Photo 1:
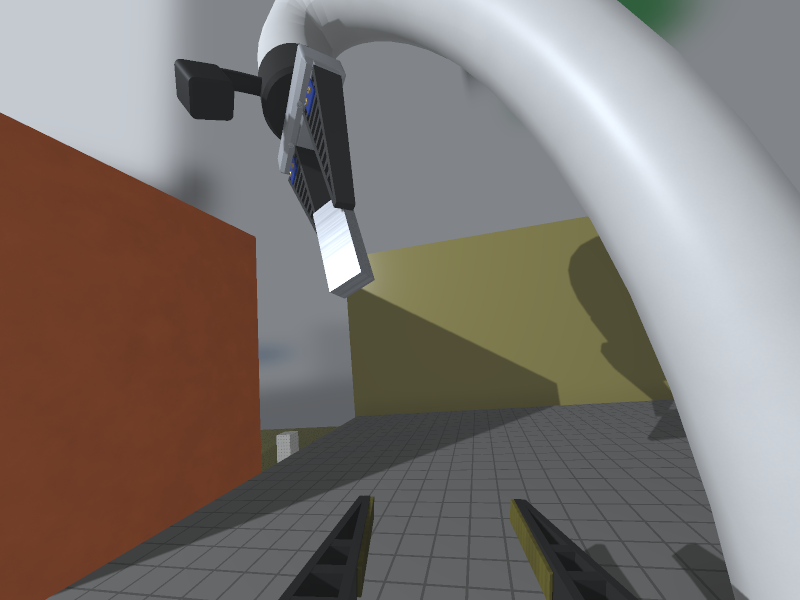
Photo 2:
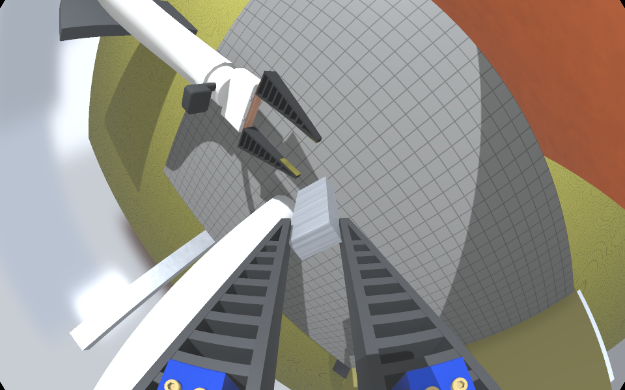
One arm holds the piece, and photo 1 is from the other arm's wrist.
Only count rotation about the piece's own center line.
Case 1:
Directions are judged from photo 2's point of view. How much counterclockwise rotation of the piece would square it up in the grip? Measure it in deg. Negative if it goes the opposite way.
-30

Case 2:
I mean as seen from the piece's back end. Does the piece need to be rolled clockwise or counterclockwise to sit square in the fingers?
clockwise

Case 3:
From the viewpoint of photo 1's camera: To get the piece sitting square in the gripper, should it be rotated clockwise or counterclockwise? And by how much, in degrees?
counterclockwise, 30°

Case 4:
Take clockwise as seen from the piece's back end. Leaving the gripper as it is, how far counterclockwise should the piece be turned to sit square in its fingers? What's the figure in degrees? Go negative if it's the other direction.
-30
